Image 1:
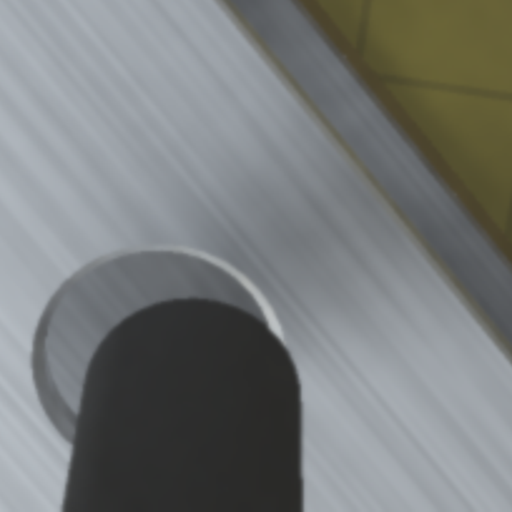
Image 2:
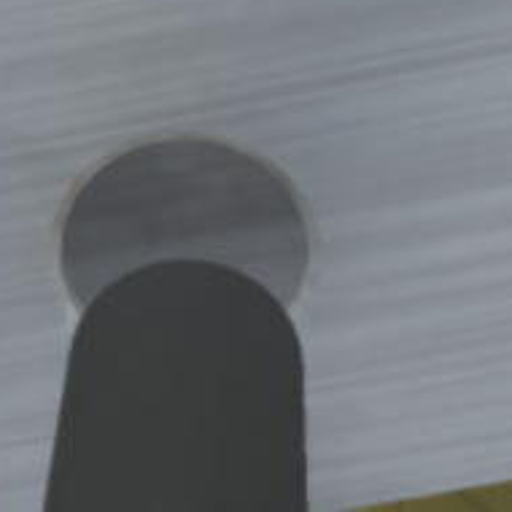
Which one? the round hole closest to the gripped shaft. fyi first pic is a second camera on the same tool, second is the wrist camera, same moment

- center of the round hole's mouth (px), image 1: (158, 362)
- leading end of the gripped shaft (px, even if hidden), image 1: (193, 385)
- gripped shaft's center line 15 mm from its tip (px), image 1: (184, 492)
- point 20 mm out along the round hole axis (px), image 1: (143, 499)
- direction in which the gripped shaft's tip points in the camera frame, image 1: [0.00, -0.24, 0.97]
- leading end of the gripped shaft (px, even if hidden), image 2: (186, 354)
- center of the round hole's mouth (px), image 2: (184, 261)
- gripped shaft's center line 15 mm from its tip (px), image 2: (179, 467)
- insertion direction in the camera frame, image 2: [0.00, -0.24, 0.97]
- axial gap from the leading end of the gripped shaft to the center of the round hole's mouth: 7.3 mm
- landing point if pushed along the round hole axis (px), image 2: (190, 306)
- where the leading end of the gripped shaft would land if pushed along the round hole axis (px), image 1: (196, 340)
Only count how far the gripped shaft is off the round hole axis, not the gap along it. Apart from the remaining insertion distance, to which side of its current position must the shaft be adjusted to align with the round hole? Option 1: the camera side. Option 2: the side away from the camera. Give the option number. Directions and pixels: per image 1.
2
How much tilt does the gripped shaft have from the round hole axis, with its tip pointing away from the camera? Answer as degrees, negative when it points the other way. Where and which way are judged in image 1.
0
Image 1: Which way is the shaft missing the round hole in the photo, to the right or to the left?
It's missing it to the right.
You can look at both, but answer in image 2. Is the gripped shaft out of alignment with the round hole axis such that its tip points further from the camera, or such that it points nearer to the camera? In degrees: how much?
0°
